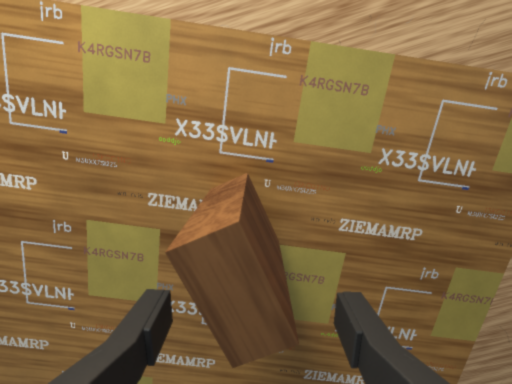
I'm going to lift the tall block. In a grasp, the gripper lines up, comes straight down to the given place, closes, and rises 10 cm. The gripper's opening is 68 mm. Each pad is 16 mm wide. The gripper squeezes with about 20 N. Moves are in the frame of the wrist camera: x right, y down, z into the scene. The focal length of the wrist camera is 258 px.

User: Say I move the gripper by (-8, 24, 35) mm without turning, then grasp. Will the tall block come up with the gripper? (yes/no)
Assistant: no
